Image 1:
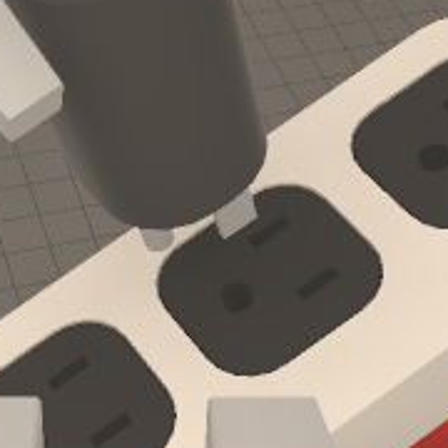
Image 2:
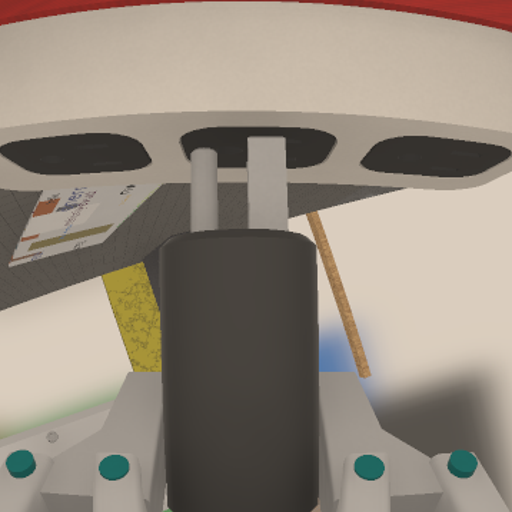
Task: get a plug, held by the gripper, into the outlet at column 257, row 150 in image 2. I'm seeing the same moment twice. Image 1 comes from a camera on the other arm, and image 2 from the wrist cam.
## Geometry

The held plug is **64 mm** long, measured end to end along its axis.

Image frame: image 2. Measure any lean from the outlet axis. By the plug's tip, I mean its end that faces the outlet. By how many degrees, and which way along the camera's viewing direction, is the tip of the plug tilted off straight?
2° away from the camera
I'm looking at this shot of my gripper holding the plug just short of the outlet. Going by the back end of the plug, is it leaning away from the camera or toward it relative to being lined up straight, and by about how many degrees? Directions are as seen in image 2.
Toward the camera, 2°
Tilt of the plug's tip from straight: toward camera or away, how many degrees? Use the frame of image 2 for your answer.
Away, 2°
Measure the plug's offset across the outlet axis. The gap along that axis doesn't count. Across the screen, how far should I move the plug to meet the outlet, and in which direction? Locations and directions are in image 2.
4.1 mm to the right
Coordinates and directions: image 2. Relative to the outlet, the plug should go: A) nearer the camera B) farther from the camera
B
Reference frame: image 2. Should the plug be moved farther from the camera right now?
Yes
